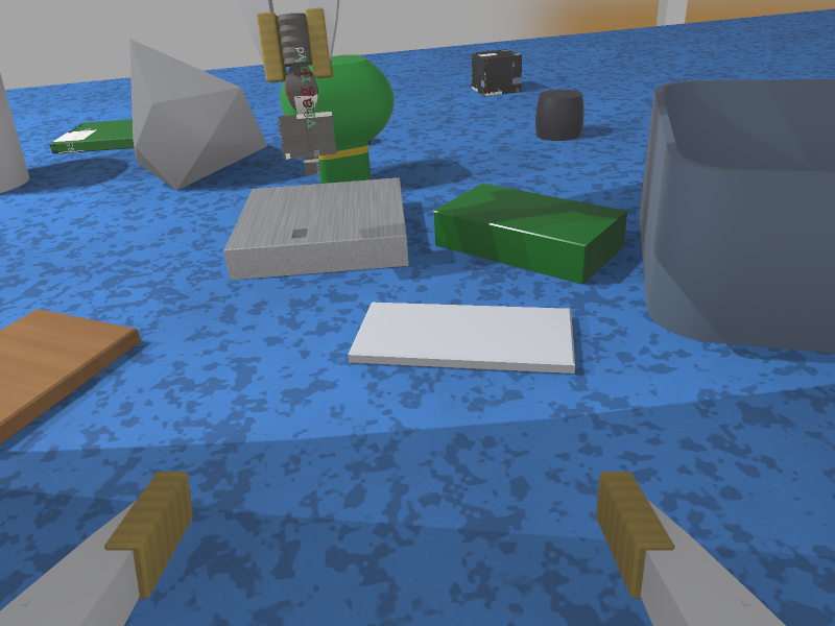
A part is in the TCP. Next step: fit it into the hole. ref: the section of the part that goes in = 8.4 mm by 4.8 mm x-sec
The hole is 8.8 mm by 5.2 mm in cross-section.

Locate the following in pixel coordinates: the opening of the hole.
(299, 232)
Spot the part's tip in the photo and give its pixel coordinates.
(313, 173)
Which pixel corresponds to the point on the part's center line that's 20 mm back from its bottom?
(305, 112)
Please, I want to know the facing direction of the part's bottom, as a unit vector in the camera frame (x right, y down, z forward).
[0.09, 0.95, 0.30]
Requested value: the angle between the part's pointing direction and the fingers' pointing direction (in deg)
0
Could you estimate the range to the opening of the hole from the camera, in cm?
24.7 cm
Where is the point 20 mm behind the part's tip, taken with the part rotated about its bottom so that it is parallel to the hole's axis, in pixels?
(304, 113)
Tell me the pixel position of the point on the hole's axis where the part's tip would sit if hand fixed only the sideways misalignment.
(289, 166)
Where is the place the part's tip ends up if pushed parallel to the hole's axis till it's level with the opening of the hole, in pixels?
(323, 241)
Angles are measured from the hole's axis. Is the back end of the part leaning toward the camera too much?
No
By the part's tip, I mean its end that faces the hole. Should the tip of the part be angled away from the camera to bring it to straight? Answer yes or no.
yes
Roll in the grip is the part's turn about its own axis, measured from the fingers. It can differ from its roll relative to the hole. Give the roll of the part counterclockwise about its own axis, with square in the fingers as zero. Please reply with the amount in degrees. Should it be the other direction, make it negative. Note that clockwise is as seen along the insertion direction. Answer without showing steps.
5
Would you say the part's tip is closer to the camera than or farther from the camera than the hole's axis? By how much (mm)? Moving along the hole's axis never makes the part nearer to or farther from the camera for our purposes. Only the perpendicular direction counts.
11 mm closer
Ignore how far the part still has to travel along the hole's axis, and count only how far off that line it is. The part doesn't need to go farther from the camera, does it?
Yes, it does.
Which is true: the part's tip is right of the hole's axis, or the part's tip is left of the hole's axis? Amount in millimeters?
8 mm right
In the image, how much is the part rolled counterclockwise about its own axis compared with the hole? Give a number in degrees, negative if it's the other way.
5
